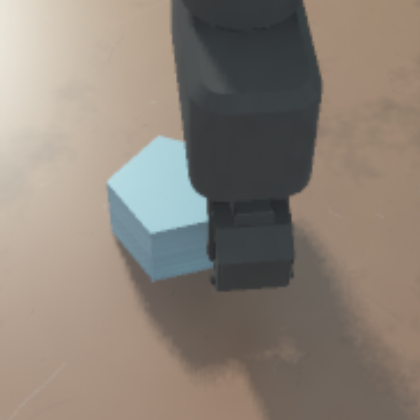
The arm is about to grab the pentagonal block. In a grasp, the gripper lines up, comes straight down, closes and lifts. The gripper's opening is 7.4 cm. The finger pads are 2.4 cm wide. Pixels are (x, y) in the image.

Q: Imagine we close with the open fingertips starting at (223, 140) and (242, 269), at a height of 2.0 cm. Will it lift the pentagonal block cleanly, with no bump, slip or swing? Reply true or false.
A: true
